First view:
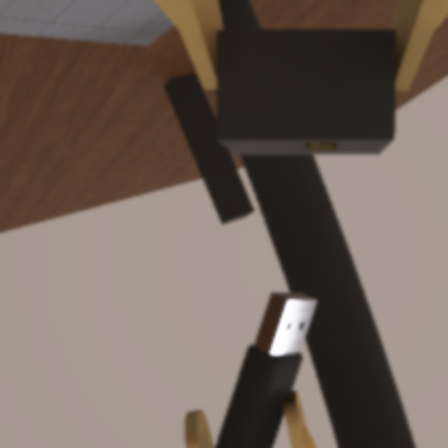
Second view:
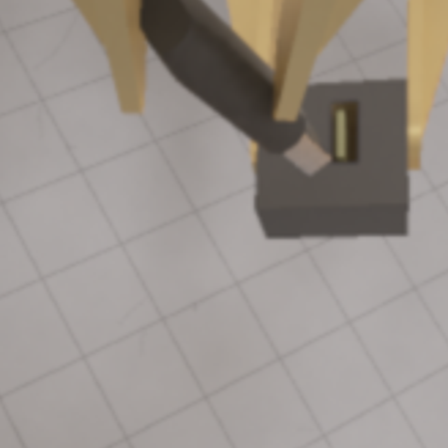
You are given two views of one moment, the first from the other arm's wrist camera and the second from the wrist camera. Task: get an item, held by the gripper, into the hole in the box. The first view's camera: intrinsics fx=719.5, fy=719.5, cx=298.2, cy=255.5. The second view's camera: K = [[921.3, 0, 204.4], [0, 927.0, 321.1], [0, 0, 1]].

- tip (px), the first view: [294, 295]
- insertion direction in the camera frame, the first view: [0.00, -1.00, -0.06]
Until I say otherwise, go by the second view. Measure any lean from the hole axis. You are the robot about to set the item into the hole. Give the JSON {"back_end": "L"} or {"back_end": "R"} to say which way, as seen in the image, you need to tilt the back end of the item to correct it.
{"back_end": "R"}
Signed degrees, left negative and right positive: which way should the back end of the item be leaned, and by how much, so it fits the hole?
+18°
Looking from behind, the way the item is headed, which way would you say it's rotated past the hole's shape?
Counterclockwise.
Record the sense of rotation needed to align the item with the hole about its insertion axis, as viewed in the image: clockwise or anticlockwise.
clockwise
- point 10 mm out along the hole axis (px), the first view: [321, 202]
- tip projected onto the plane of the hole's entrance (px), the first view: [295, 154]
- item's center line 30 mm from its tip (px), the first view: [250, 430]
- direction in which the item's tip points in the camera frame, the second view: [0.49, 0.18, 0.85]
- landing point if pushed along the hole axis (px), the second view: [317, 204]
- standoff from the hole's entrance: 29 mm
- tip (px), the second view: [304, 140]
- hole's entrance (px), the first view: [321, 147]
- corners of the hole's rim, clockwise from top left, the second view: [332, 103], [358, 101], [358, 161], [331, 162]
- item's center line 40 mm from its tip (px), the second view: [178, 30]
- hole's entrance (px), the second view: [345, 132]
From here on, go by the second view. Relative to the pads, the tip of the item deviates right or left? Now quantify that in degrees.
right, 30°
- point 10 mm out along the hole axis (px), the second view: [342, 108]
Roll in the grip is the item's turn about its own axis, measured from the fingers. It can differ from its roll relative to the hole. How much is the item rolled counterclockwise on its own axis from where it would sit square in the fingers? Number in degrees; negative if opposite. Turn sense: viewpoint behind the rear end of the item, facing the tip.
31
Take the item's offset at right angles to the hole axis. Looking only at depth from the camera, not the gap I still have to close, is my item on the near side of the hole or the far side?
It's on the near side.
